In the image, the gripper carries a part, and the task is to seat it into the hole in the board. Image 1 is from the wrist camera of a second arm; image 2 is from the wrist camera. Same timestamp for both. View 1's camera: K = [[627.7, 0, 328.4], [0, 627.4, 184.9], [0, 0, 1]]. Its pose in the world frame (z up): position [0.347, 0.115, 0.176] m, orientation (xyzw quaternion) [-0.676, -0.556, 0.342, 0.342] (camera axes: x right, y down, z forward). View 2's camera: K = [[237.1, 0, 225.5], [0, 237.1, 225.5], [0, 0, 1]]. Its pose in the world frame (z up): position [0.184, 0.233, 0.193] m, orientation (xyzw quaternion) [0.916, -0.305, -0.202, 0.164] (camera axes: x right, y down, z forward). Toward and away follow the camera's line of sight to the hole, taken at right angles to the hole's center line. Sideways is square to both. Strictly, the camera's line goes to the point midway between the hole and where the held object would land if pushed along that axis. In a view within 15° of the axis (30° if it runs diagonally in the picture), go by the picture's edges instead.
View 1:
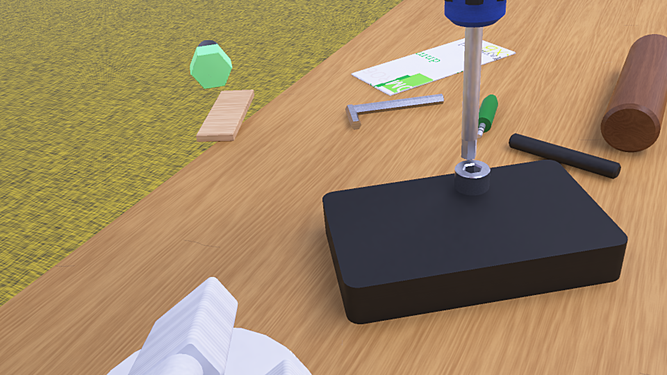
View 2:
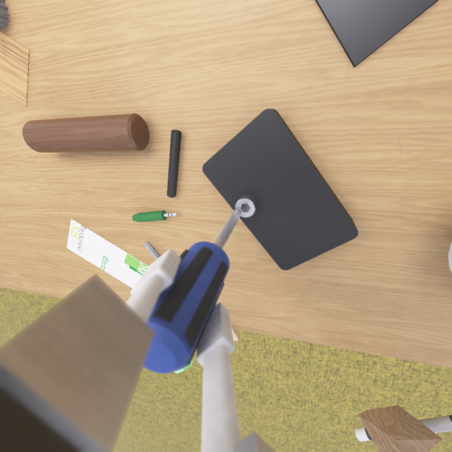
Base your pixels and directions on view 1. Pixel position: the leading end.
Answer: (468, 156)
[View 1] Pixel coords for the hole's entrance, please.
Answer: (472, 168)
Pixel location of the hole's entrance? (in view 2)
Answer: (244, 208)
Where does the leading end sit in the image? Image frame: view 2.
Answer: (237, 213)
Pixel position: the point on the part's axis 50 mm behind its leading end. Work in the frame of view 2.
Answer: (217, 245)
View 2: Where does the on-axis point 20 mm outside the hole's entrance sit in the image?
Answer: (239, 218)
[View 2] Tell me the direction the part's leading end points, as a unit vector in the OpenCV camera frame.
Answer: [0.27, -0.42, 0.86]
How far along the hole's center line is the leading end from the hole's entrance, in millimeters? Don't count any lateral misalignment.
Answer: 1.8 mm
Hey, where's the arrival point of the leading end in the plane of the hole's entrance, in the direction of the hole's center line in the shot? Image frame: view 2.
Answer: (237, 212)
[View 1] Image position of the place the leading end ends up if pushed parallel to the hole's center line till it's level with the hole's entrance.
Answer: (468, 160)
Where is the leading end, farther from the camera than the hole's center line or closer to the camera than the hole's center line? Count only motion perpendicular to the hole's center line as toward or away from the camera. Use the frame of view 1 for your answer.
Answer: farther
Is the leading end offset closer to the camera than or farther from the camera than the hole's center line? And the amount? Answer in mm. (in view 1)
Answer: farther, 6.7 mm
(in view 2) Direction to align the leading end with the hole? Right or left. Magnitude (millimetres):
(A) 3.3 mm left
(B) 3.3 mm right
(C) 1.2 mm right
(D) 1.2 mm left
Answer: B
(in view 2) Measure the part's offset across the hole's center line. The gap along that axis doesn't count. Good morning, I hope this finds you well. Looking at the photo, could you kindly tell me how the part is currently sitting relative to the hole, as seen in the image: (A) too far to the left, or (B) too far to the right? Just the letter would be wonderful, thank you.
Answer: A
